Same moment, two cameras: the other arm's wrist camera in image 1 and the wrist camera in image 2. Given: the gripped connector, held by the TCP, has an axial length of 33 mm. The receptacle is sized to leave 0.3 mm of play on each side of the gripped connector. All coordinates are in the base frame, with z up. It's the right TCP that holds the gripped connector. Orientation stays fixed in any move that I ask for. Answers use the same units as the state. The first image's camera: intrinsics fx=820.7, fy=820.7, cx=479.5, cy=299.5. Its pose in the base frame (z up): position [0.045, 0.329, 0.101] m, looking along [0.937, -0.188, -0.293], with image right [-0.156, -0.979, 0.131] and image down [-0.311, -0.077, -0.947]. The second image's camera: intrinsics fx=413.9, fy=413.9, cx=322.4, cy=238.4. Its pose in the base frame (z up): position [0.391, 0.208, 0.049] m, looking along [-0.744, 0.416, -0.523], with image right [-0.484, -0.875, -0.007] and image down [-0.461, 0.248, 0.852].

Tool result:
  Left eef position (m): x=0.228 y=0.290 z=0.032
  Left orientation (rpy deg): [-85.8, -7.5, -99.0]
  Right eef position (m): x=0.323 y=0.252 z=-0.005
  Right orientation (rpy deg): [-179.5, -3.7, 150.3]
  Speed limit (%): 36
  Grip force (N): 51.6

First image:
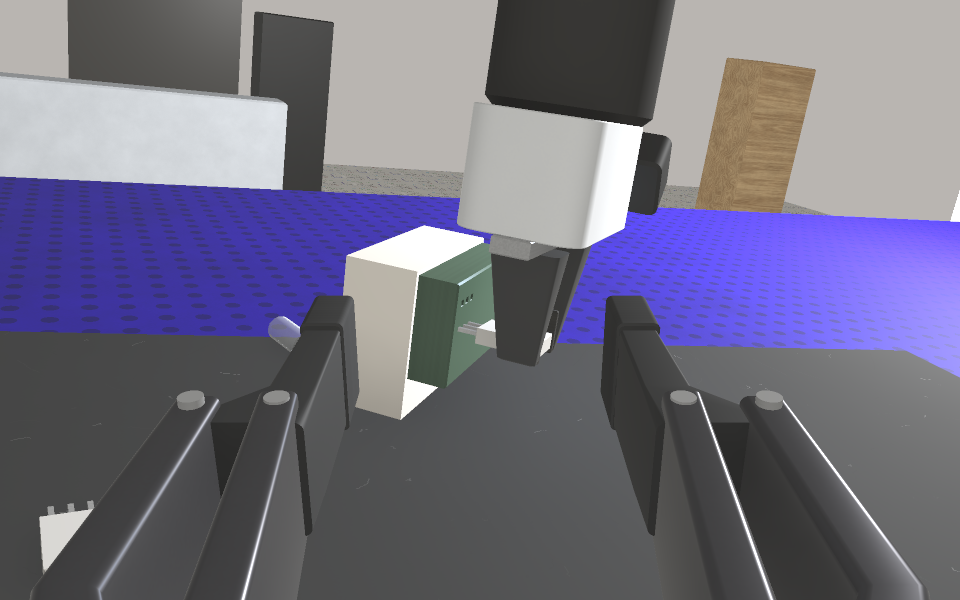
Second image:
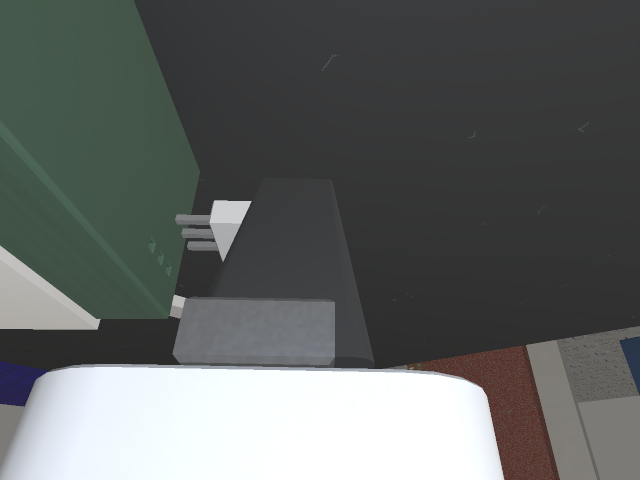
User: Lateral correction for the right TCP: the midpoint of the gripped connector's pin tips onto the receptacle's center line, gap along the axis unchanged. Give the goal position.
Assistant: x=0.327 y=0.250 z=0.004
